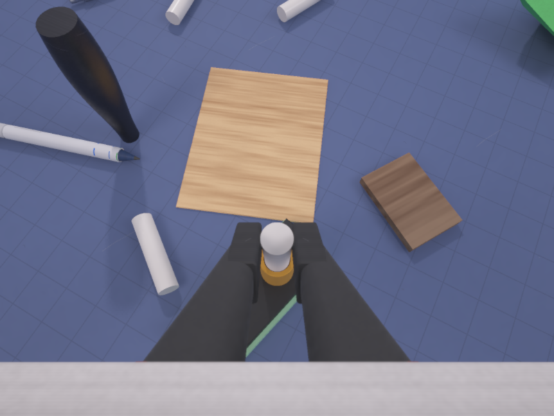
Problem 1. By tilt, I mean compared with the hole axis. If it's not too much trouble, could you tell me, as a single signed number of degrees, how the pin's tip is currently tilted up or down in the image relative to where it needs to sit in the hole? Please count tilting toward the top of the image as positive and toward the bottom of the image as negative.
+6°
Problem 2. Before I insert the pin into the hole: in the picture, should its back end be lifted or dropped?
Lifted
